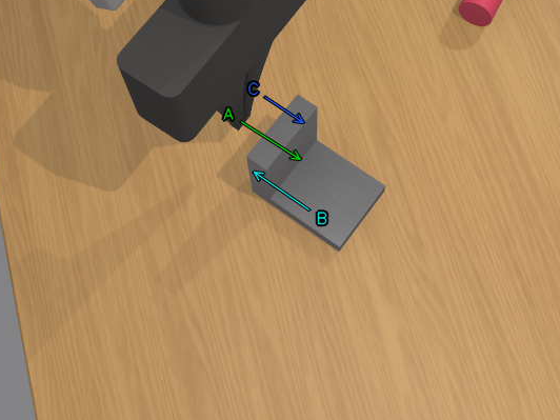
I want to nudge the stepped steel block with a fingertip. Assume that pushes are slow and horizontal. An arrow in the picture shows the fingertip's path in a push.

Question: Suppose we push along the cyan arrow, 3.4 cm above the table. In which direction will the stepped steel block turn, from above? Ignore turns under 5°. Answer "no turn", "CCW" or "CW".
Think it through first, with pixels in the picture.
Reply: The push goes from (309, 209) to (254, 172).
In the picture, it goes mostly left.
The center of mass is at (300, 168). Projected to the push's height, it's at (300, 161).
The push's line passes below the center of mass.
Pushing left, below the center of mass, turns it clockwise.
Answer: CW
